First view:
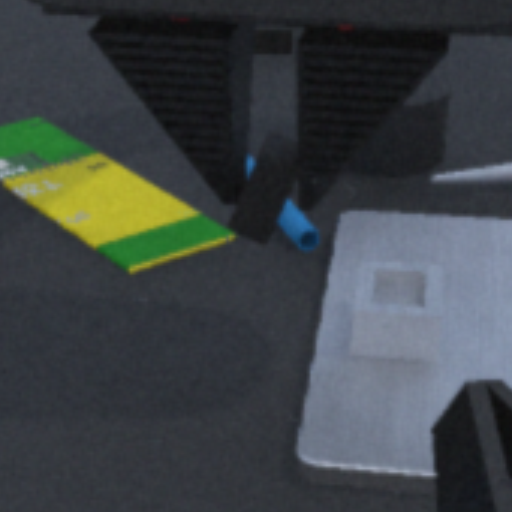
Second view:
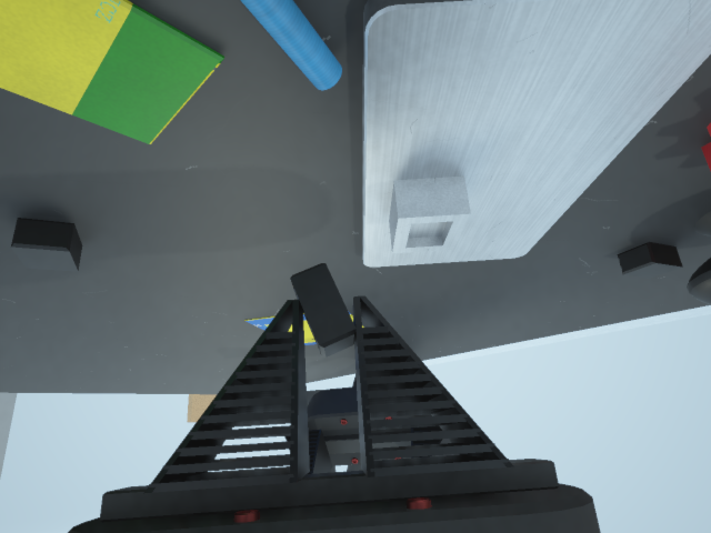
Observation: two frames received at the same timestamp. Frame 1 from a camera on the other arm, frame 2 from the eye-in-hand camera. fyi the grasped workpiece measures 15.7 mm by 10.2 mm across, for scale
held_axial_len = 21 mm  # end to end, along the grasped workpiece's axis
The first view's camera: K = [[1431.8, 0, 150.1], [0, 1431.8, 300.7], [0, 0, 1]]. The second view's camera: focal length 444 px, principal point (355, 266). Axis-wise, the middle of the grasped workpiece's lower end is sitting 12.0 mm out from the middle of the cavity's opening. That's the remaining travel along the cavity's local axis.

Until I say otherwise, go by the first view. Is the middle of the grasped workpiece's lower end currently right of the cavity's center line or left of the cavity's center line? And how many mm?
left, 35.2 mm
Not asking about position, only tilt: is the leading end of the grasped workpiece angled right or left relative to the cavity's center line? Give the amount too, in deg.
left, 21°
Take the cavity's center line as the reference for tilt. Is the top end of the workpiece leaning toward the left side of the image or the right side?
Right side
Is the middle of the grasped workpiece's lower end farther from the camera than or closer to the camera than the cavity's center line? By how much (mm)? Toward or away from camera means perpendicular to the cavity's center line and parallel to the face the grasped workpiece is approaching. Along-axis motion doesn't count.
farther, 5.4 mm
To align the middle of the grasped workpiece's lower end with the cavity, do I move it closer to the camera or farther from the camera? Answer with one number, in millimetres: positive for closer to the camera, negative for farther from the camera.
5.4
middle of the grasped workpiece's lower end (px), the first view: (250, 225)
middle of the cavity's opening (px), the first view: (399, 287)
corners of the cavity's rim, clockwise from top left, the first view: (376, 268), (426, 272), (424, 306), (371, 302)
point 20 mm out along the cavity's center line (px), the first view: (405, 209)
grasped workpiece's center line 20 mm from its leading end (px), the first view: (283, 153)
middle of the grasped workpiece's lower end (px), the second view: (308, 277)
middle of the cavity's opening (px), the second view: (428, 235)
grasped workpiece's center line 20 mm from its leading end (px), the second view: (337, 342)
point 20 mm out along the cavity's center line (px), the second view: (436, 300)
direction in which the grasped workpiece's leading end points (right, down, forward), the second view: [-0.42, -0.85, 0.32]
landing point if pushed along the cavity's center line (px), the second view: (307, 238)
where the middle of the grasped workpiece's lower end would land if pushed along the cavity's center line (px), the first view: (250, 270)
